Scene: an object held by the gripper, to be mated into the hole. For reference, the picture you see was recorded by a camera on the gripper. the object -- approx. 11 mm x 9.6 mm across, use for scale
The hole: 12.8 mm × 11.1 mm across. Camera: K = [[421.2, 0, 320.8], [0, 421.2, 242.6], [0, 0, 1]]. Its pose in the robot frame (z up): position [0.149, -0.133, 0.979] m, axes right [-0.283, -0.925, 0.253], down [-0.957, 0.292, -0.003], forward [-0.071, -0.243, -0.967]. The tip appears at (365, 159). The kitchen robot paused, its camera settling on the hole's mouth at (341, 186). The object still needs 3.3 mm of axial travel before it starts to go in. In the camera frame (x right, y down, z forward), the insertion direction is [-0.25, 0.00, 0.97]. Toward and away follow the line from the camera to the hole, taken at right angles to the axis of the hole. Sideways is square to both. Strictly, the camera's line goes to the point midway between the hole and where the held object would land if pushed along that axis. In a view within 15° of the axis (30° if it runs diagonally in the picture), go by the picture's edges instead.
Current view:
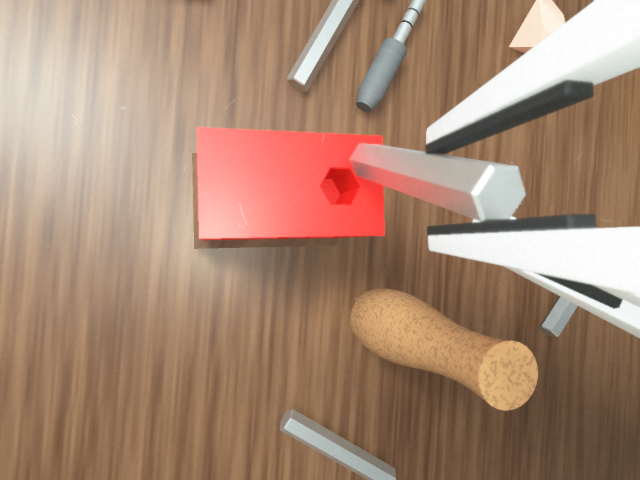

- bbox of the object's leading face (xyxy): [351, 145, 379, 173]
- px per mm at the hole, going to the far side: 3.1
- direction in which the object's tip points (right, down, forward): [-0.27, -0.28, 0.92]
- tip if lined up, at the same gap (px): (344, 184)
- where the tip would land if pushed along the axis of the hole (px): (361, 161)
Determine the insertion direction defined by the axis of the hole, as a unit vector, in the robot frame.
[0.00, 0.00, -1.00]
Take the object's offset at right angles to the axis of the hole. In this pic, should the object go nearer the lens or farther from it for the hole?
Nearer
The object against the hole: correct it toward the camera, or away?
toward the camera
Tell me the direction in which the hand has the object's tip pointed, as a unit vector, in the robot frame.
[0.28, -0.05, -0.96]
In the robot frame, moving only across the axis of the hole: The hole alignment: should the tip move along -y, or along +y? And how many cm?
+y, 0.87 cm
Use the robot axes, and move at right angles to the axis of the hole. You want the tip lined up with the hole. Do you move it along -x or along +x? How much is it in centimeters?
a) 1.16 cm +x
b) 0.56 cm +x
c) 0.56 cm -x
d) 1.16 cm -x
c
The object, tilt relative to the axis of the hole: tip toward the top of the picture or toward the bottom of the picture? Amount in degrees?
up, 15.2°
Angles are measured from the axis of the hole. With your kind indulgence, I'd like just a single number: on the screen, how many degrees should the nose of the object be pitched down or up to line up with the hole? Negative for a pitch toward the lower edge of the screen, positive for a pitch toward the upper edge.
-15.2°
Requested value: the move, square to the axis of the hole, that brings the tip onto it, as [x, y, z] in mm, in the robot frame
[-5.6, 8.7, 0.0]
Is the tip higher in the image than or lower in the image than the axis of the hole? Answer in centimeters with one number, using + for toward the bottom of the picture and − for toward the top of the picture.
-0.39
